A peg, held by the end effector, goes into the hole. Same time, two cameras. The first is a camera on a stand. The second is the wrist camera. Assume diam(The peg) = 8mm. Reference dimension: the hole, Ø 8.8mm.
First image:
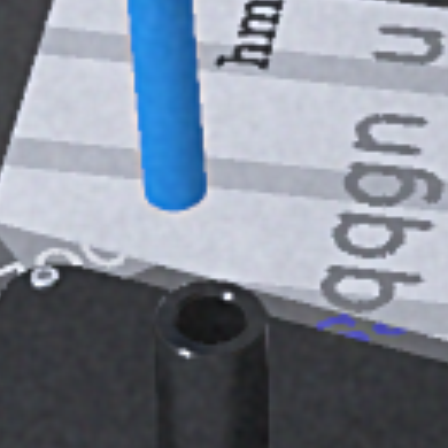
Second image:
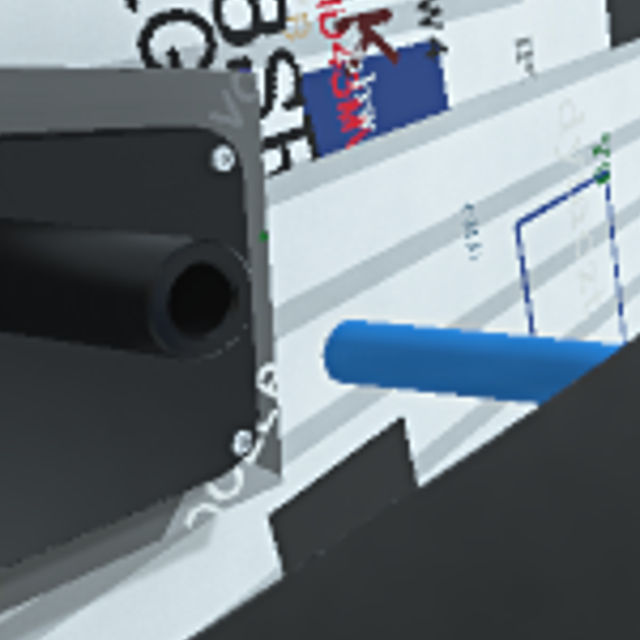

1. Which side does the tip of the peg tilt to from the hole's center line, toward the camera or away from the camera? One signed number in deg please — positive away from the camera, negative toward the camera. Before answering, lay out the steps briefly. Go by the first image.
If it were straight, the peg would be seen about 48° from end-on
It's seen about 48° from end-on
Its rear end leans 48 - 48 = 0°
Answer: 0
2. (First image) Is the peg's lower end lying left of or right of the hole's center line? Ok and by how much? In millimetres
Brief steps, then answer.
Tip at (175, 192), hole at (211, 317)
Gap along the axis ≈ 13.5 mm
Pushed straight in, it lands at (177, 270)
Its miss has a component of 32.5 px left
Scale that way ≈ 7.77 px/mm
Offset = 32.5 / 7.77 = 4.2 mm
Answer: left, 4.2 mm
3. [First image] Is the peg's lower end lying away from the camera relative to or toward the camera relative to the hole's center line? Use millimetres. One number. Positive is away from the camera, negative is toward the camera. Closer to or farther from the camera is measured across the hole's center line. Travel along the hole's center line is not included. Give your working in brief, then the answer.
The first image: tip at (175, 192), hole at (211, 317)
The second image: tip at (343, 351), hole at (204, 300)
Let g be the gap along the axis, d the offset away from the first image's camera, and s the offset to the right in the first image
s ≈ -4.2 mm
In the first image it looks 15.9 mm out along the axis: 0.72 g + 0.69 d = 15.9
In the second image it looks 4.0 mm across the axis (down is positive): 0.76 d + 0.65 s = 4.0
Solving: g = 13.6 mm, d = 8.9 mm
Answer: 8.9
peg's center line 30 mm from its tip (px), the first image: (161, 12)
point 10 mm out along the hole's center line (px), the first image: (210, 260)
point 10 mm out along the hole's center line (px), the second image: (270, 309)
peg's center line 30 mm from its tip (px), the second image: (558, 372)
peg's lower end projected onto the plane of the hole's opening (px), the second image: (257, 339)
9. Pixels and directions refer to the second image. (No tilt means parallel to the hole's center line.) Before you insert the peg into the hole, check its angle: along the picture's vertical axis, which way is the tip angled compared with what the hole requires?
Down
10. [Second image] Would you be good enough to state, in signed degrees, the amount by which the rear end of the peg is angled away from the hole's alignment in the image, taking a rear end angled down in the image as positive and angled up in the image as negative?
-2°
